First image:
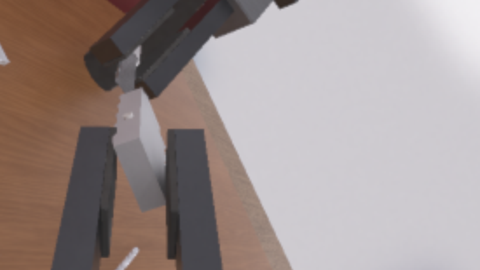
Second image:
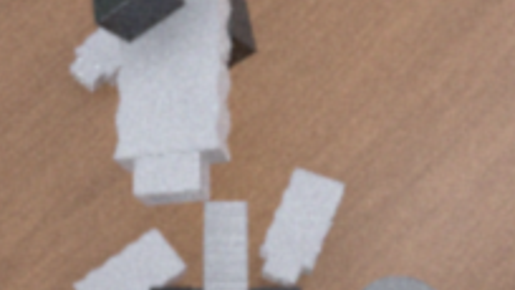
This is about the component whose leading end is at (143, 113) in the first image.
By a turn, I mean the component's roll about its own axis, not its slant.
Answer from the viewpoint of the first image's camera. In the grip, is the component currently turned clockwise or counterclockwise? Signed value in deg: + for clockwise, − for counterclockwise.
-22
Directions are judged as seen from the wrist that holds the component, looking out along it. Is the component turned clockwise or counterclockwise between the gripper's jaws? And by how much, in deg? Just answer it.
22° counterclockwise
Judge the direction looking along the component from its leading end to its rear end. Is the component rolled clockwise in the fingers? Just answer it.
Yes
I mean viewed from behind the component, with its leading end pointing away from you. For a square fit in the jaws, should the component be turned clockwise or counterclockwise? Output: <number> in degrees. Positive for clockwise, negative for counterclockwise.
+22
